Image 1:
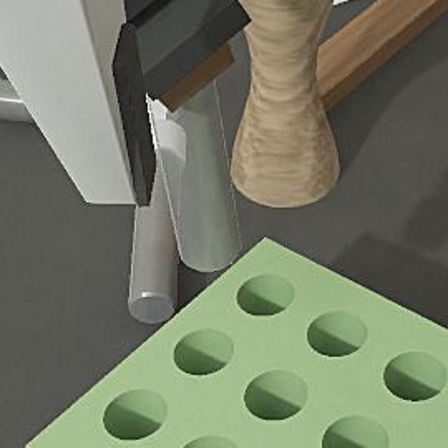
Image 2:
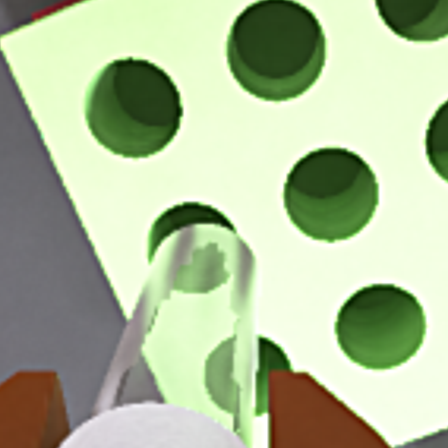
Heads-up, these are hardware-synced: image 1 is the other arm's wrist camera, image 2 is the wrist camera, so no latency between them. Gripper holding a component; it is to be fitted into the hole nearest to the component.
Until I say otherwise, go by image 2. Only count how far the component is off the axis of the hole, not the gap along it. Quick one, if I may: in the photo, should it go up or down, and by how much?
Down, 5.9 mm

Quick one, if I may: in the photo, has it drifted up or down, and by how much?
Up, 5.9 mm

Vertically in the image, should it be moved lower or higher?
Lower

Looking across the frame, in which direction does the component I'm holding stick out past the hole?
To the right.

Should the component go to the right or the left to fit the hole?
It should go to the left.
